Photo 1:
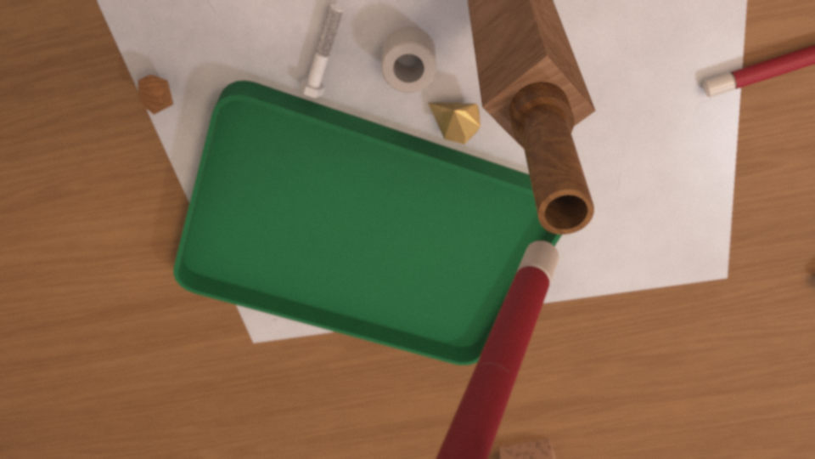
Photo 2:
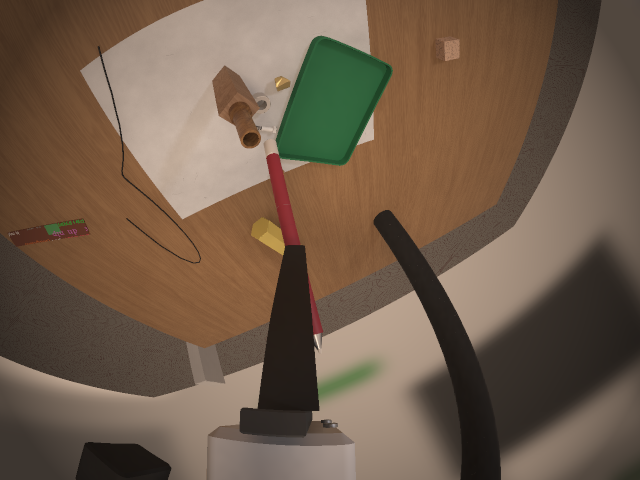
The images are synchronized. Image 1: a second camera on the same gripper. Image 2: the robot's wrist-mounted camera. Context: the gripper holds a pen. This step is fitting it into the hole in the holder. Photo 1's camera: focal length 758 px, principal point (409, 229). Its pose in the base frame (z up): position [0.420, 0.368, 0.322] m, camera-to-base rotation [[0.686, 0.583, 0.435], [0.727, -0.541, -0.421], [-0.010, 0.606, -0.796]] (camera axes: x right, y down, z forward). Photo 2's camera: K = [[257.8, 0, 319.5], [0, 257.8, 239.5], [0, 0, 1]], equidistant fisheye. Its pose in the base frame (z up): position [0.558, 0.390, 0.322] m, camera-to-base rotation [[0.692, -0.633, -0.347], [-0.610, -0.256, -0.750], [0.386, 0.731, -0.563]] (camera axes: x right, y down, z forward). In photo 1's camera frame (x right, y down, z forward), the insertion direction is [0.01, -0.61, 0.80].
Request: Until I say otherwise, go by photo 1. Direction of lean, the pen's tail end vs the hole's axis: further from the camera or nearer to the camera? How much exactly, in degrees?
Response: 12° nearer
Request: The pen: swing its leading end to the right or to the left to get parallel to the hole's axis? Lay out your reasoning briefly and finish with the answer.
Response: Leading end at (543, 253)
50 mm back along its center line: (488, 391)
If it were straight, that would be at (578, 424)
The difference has a component of 78.9 px to the left
At about 5.46 px/mm, that's 78.9 / 5.46 = 14.5 mm
Its tail end leans asin(14.5 / 50) = 17° that way, so its leading end points to the right
Final answer: Left
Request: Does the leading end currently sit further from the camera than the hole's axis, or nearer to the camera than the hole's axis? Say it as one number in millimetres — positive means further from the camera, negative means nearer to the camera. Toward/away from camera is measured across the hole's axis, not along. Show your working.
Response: Photo 1: leading end at (543, 253), hole at (566, 212)
Photo 2: leading end at (269, 142), hole at (250, 139)
Let g be the gap along the axis, d the offset away from photo 1's camera, and s the offset to the right in photo 1
s ≈ -7.2 mm
In photo 1 it looks 8.0 mm out along the axis: 0.61 g + 0.79 d + 0.03 s = 8.0
In photo 2 it looks 9.9 mm across the axis (right is positive): 1.0 d - 0.08 s = 9.9
Solving: g = 1.4 mm, d = 9.3 mm
Final answer: 9.3
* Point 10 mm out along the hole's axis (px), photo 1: (573, 239)
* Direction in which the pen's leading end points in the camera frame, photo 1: [0.34, -0.48, 0.81]
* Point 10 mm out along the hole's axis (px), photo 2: (254, 147)
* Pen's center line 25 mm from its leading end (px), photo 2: (276, 174)
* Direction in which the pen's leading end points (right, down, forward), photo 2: [-0.25, -0.92, 0.29]
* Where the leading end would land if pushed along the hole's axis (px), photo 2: (269, 141)
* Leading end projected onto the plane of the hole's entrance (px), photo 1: (542, 250)
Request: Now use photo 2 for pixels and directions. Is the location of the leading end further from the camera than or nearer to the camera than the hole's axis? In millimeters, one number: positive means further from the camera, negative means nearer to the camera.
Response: 7.1
